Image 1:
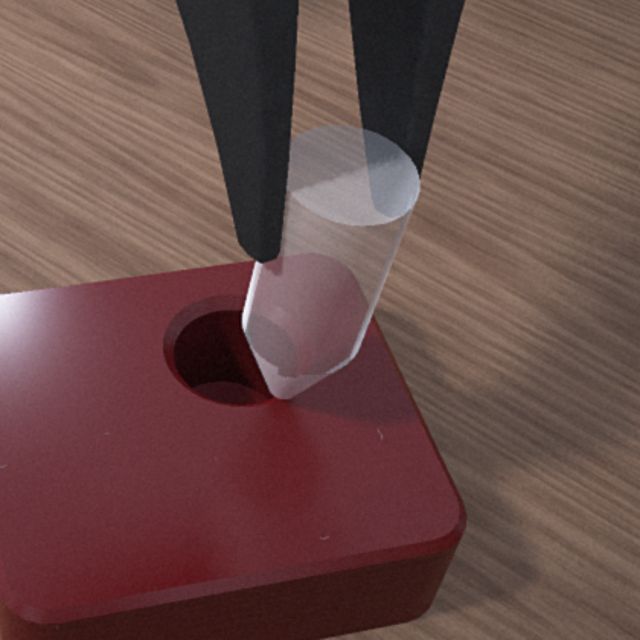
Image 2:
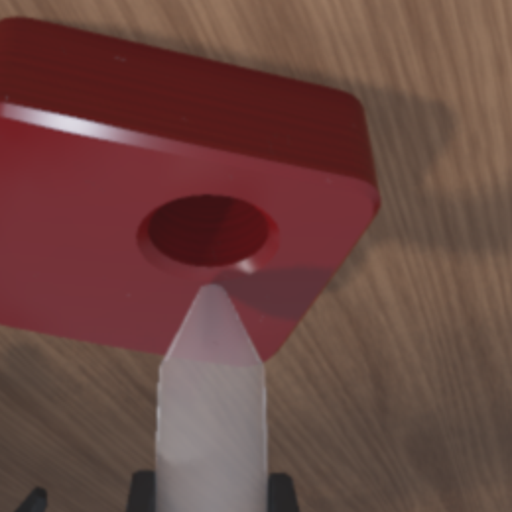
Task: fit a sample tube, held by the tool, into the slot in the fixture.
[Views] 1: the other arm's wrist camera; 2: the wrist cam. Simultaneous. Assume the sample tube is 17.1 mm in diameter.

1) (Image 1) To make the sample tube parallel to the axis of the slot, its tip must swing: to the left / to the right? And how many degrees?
right, 4°

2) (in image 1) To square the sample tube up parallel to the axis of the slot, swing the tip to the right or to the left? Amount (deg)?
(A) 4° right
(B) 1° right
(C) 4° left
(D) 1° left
A

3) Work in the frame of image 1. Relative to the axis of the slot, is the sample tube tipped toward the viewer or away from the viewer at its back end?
toward

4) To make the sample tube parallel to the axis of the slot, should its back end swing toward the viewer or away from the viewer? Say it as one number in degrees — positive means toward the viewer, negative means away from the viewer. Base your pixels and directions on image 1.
-4

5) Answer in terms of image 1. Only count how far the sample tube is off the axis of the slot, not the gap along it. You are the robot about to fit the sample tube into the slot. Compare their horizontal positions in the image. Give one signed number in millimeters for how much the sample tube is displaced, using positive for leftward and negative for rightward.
-8.0 mm

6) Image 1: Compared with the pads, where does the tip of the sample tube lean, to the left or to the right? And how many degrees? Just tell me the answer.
left, 1°

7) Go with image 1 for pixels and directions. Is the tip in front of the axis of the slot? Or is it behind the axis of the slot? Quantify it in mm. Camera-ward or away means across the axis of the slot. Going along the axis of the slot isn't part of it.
in front, 8.2 mm

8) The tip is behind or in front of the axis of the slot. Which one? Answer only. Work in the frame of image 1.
in front
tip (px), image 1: [282, 387]
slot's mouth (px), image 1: [237, 348]
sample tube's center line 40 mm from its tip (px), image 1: [340, 206]
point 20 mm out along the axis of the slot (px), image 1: [250, 258]
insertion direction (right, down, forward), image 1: [-0.03, 0.66, 0.75]
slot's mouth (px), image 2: [208, 241]
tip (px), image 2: [212, 290]
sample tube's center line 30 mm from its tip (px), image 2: [211, 454]
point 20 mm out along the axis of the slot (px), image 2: [206, 345]
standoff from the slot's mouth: 2.1 mm
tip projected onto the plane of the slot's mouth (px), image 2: [212, 280]
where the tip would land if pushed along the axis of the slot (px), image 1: [281, 396]

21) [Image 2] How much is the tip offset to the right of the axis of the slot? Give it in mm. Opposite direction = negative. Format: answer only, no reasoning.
+0.8

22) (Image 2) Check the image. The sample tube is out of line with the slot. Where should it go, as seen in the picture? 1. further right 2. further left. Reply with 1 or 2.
2
